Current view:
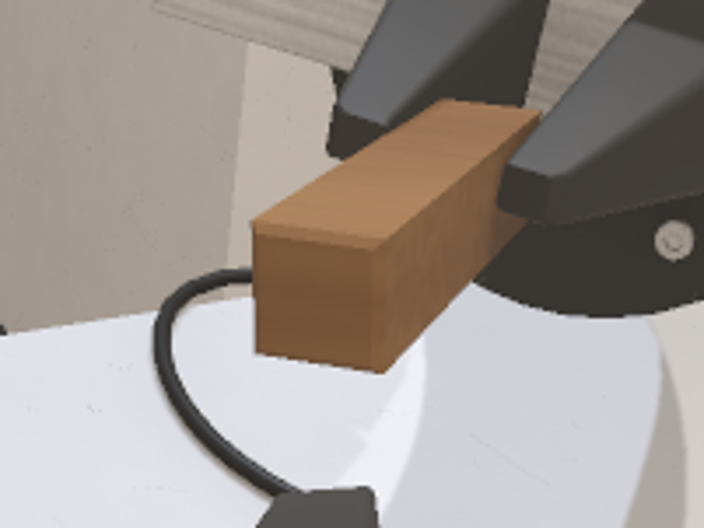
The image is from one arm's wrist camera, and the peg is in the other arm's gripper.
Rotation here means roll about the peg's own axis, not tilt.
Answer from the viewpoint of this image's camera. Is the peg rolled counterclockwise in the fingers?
Yes

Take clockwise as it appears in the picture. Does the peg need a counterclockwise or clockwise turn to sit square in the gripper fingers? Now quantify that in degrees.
Clockwise, 10°

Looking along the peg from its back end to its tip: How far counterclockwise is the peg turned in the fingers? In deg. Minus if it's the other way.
-10

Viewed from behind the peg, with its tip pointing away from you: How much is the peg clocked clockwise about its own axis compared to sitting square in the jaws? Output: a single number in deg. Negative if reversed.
10
